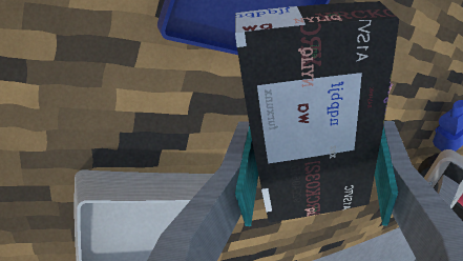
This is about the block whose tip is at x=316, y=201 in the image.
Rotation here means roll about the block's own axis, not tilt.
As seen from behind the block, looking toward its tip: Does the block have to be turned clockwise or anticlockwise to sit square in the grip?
clockwise
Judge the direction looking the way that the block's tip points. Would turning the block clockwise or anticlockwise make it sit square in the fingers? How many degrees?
12° clockwise
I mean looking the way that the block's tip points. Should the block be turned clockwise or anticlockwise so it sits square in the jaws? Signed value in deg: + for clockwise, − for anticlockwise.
12
